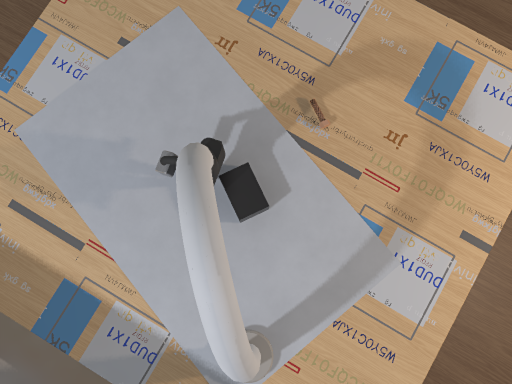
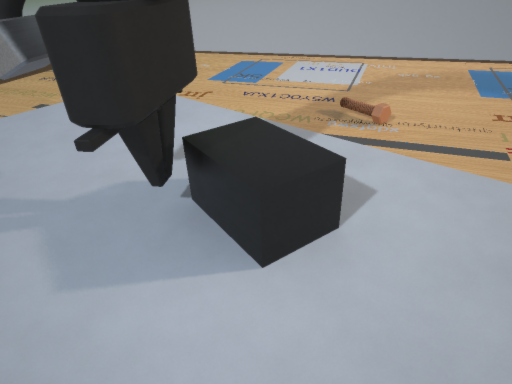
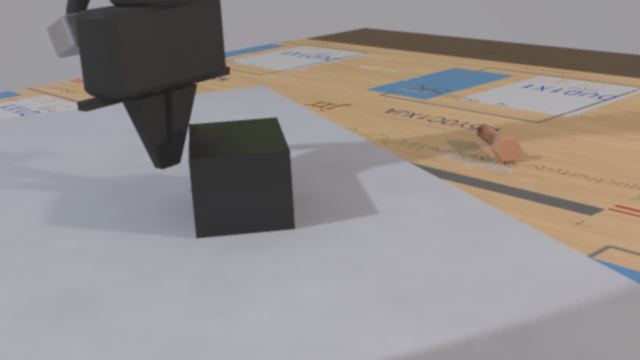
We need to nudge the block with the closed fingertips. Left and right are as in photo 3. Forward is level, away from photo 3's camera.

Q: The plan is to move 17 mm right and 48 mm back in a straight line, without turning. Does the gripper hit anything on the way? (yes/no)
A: yes
